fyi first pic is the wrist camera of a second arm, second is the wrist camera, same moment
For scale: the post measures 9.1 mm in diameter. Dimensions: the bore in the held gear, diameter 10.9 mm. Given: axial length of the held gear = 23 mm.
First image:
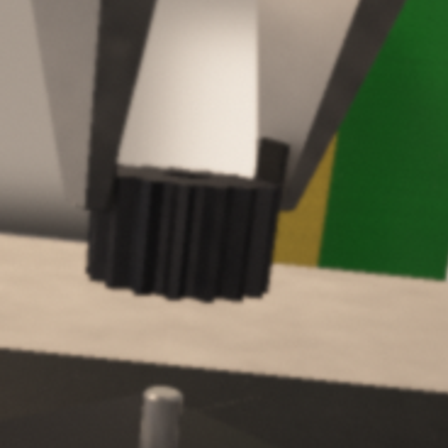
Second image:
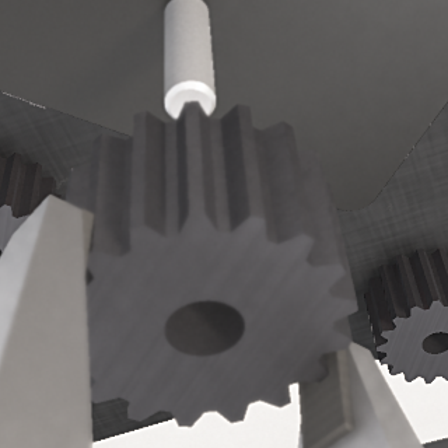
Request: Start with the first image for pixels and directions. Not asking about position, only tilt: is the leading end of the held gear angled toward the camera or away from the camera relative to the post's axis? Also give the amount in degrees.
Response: 0°
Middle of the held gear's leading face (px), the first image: [176, 281]
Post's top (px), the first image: [163, 392]
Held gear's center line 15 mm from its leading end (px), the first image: [183, 214]
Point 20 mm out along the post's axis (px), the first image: [171, 309]
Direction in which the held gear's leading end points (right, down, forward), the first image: [-0.09, 0.94, 0.33]
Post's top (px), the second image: [190, 105]
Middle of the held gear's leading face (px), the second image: [198, 208]
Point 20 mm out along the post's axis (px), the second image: [193, 179]
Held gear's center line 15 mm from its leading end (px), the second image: [202, 282]
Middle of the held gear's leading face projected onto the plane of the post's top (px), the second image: [193, 106]
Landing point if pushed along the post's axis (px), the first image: [165, 391]
